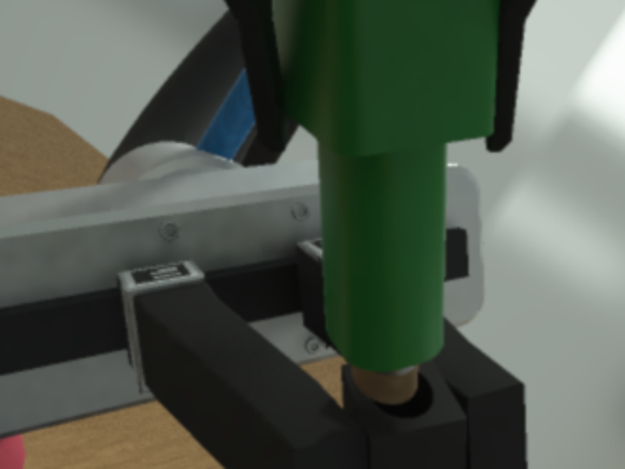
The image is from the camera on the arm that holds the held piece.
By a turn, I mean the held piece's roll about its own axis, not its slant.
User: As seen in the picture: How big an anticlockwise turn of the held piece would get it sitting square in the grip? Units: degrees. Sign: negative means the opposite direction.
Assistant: -26
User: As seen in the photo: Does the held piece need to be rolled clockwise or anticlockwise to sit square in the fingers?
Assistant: Clockwise
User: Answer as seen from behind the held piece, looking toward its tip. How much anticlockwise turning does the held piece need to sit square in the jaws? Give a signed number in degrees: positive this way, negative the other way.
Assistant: -26
